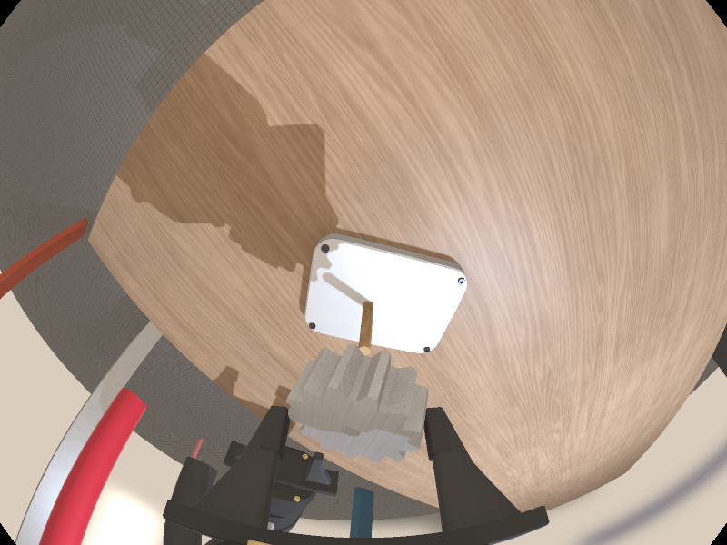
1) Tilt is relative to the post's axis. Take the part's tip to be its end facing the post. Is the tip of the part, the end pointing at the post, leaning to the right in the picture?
Yes

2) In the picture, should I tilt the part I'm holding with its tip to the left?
Yes

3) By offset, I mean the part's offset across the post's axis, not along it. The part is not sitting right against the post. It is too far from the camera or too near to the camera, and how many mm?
Too near to the camera, by 4.9 mm.

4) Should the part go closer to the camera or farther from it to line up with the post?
Farther

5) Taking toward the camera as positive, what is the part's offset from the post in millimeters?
4.9 mm

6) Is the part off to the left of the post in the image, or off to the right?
It's off to the right.

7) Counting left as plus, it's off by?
-1.5 mm

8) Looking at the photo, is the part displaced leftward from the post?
No

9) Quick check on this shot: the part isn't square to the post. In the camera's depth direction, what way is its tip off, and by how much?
Away from the camera, 2°

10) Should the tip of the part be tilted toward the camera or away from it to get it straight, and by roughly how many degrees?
Toward the camera, 2°

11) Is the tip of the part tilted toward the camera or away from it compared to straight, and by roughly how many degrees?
Away from the camera, 2°
